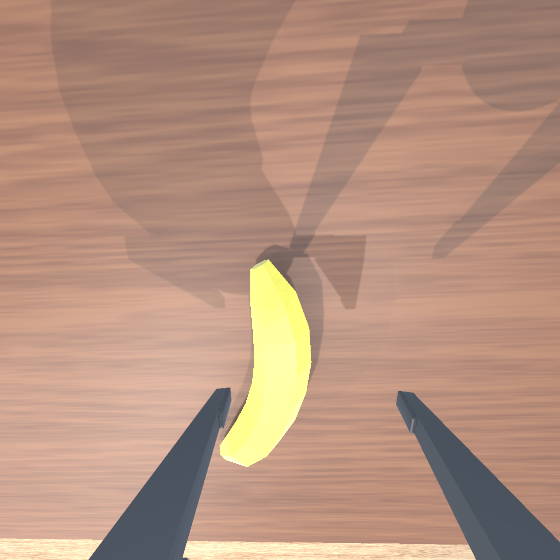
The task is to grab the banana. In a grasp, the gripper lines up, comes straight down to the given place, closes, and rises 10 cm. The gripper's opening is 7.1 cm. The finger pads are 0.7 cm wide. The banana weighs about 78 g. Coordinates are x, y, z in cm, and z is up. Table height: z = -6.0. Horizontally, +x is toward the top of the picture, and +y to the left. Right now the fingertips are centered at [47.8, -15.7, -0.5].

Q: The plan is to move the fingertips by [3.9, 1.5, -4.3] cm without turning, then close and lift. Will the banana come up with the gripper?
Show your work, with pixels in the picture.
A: Open fingertips: [216, 278] and [348, 278]
Their height above the table: 1.3 cm
Way in: clear.
The fingers overlap it by 0.5 cm from their tips.
They meet a corner or a slope.
That's too steep for friction to hold.
Answer: No
